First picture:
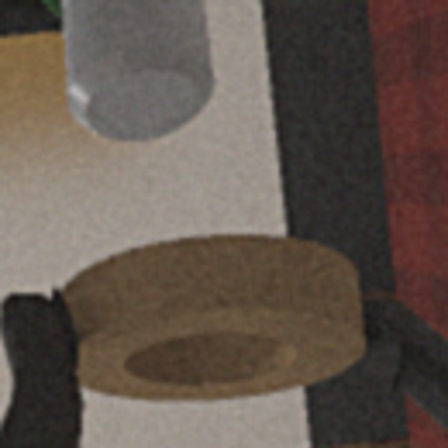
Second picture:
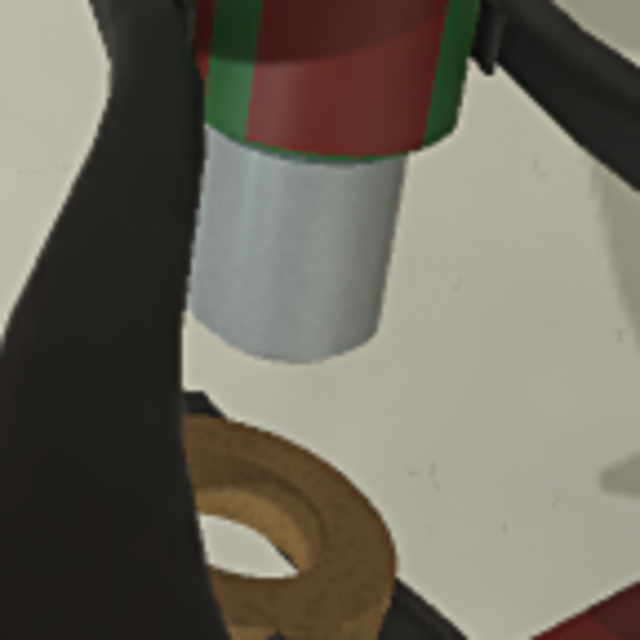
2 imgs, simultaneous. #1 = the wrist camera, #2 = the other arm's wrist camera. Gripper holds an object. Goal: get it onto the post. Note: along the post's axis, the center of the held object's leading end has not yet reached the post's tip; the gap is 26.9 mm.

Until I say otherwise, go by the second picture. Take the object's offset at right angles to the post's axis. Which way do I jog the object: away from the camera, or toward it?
toward
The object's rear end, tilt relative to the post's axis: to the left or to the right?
left
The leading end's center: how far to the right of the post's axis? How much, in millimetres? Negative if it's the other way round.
-1.3
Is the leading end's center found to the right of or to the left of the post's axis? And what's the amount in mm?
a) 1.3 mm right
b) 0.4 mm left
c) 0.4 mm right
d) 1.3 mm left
d
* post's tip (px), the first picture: [141, 107]
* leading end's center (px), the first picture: [203, 293]
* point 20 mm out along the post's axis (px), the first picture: [154, 242]
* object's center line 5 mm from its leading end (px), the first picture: [206, 333]
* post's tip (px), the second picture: [277, 320]
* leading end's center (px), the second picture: [236, 512]
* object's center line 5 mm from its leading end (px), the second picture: [226, 549]
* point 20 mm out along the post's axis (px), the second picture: [253, 491]
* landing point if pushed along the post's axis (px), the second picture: [267, 291]
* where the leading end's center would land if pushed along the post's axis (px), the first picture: [182, 107]
